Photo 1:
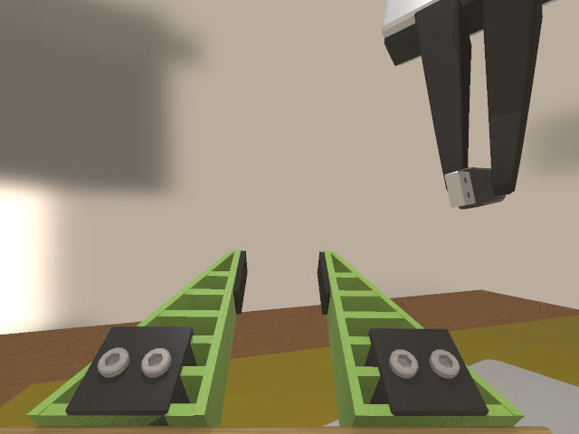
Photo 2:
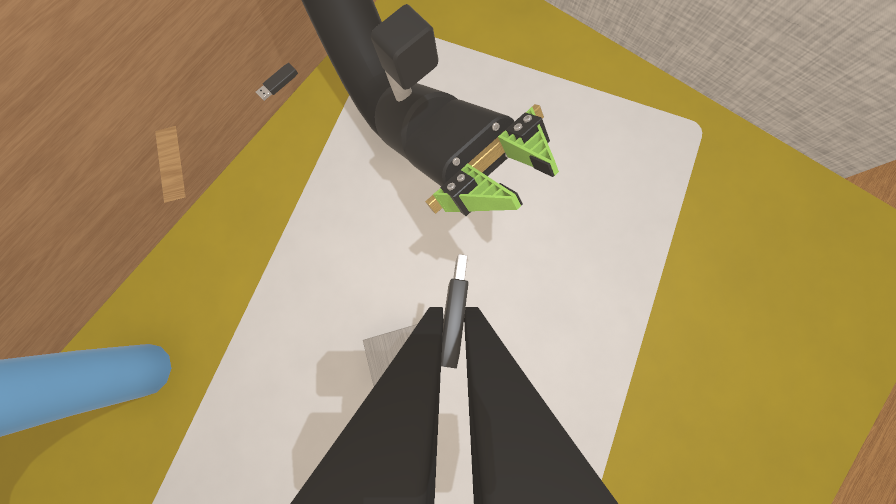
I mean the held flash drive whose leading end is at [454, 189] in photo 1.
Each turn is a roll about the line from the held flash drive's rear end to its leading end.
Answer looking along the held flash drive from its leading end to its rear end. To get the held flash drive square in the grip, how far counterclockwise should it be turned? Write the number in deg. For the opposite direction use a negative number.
-5.1

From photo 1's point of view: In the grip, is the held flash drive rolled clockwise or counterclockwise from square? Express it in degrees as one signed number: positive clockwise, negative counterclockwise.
-5.1

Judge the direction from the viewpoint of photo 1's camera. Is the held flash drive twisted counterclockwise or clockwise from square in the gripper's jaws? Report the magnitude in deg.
counterclockwise, 5.1°
